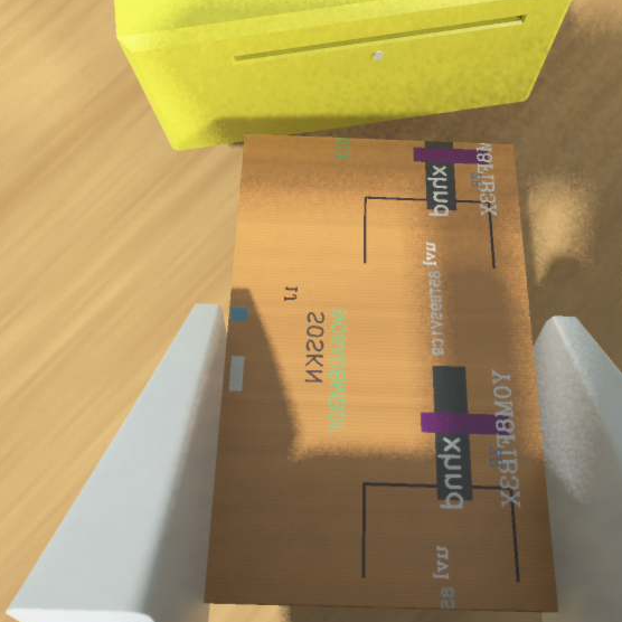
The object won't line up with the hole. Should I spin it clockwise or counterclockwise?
Spin it 4° counterclockwise.
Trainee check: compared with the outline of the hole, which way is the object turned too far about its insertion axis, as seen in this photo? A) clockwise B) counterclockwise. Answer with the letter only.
A
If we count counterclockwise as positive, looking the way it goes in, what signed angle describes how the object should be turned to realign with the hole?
4°
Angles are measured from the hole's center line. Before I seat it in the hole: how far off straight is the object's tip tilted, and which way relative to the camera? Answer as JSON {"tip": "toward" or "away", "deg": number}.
{"tip": "away", "deg": 7}
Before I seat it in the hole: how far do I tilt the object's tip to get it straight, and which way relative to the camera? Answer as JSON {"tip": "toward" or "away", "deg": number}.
{"tip": "toward", "deg": 7}
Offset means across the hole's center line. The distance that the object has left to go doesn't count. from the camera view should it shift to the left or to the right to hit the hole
to the right
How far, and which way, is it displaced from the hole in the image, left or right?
4 mm left
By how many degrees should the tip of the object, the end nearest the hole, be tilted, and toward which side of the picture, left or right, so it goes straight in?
8° to the left
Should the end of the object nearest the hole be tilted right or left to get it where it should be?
left
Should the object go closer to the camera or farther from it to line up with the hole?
Closer
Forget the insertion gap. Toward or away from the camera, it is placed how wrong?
Too far away from the camera
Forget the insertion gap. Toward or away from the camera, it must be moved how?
Toward the camera
